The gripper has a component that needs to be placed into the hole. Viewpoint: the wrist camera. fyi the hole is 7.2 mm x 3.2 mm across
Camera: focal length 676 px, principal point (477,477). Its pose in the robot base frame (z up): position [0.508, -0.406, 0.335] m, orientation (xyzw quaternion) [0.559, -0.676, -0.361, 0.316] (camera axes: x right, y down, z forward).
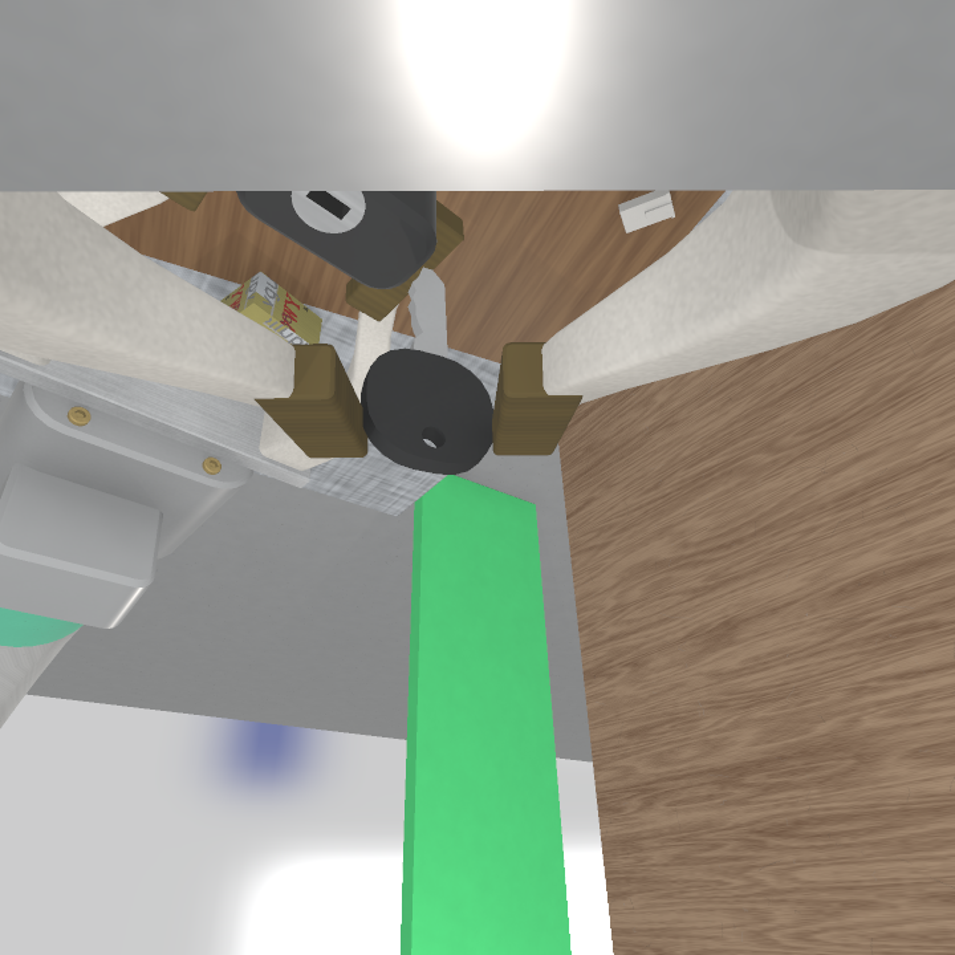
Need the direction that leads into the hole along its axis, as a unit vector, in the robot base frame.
[-0.01, 0.01, -1.00]
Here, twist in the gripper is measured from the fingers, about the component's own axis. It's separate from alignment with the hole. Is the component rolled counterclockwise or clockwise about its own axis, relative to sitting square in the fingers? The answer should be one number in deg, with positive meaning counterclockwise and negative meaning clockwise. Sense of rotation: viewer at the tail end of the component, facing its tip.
-24
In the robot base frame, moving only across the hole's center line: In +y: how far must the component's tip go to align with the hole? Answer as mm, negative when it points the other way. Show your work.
Move right ≈ -18.3 mm, along [-0.34, -0.94, -0.01]
Move away from the camera ≈ -12.0 mm, along [-0.94, 0.34, 0.01]
y: -18.3 × -0.94 + -12.0 × 0.34 = 13.1 mm
Final answer: 13.1
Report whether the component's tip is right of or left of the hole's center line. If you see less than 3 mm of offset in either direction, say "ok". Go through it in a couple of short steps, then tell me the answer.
Tip at (425,273), hole at (328,202)
Gap along the axis ≈ 1.2 mm
Pushed straight in, it lands at (425,269)
Its miss has a component of 101.1 px right
Scale that way ≈ 5.51 px/mm
Offset = 101.1 / 5.51 = 18.3 mm
Final answer: right
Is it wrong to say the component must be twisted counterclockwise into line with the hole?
Yes
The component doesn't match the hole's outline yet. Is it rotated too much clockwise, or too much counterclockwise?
It's rotated too much counterclockwise.
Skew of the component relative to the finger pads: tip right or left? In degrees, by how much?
2° left
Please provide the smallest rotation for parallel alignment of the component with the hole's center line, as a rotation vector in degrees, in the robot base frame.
[-1, 1, 0]
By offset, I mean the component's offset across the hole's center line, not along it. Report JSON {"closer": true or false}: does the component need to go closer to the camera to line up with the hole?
{"closer": true}
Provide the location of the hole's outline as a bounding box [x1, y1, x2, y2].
[305, 183, 351, 220]
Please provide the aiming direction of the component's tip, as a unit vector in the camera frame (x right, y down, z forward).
[-0.06, -0.84, 0.53]
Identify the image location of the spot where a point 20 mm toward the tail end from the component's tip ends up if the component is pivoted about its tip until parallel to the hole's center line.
(424,349)
